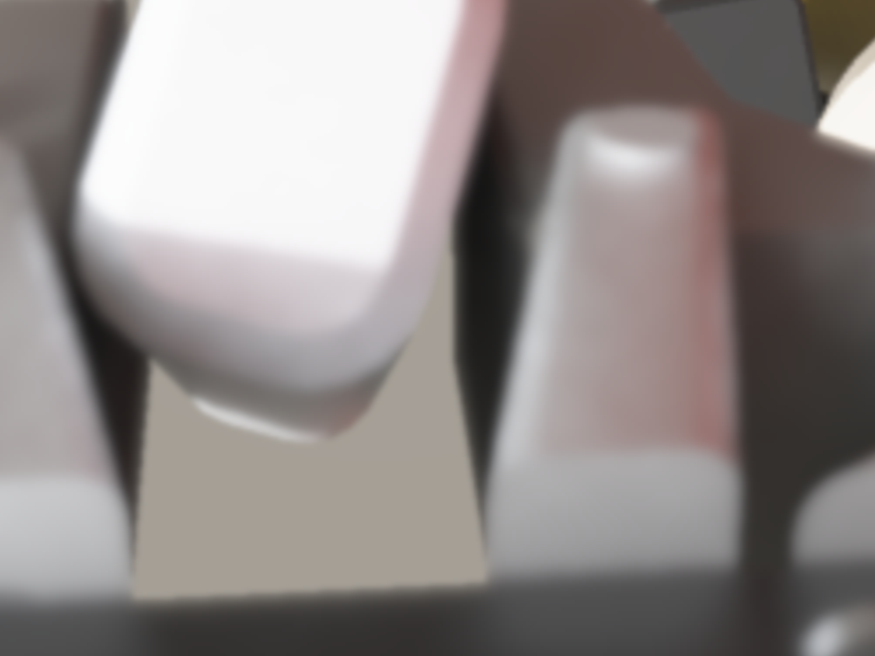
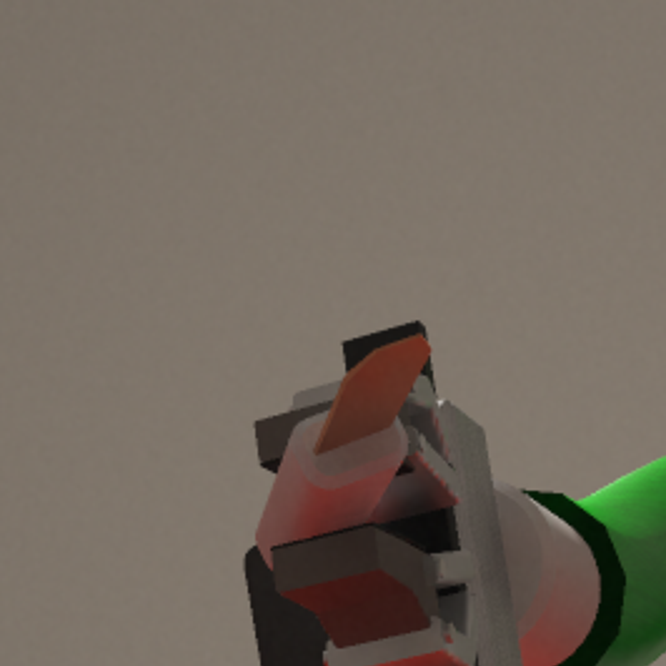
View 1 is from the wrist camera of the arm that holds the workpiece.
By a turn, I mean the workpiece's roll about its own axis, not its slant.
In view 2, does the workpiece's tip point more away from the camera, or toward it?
toward

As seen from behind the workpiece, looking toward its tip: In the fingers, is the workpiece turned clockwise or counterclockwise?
clockwise
